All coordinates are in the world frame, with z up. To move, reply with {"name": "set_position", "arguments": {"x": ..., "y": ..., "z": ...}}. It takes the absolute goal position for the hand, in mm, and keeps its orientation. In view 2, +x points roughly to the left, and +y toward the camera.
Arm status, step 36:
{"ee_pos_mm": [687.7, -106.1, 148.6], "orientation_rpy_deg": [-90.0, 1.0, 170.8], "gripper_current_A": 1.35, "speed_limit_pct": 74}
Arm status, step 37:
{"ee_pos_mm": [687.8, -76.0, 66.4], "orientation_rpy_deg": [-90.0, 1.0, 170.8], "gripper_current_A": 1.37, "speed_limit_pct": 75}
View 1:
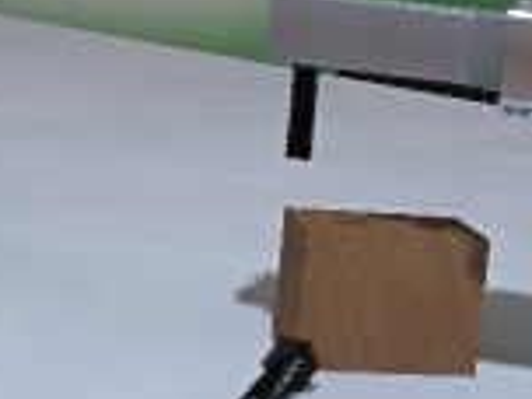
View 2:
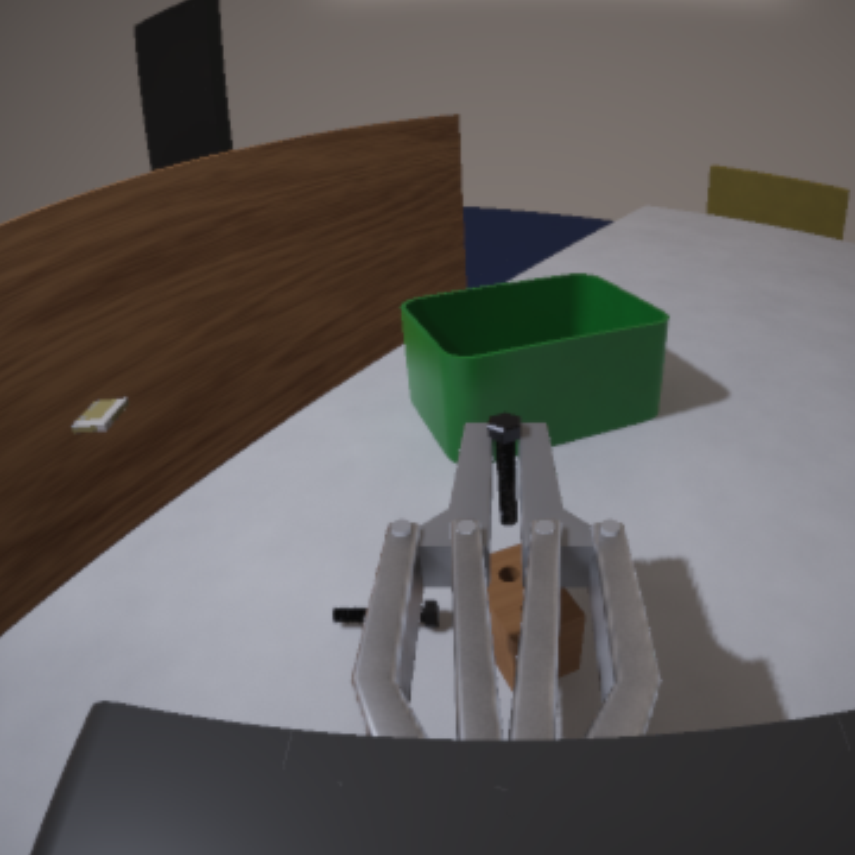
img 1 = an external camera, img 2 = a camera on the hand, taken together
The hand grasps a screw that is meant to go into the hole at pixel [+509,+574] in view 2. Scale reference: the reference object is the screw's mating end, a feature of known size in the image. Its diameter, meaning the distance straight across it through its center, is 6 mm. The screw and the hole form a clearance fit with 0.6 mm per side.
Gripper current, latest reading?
1.37 A
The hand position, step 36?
[687.7, -106.1, 148.6]
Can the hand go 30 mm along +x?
{"name": "set_position", "arguments": {"x": 717.8, "y": -76.0, "z": 66.4}}
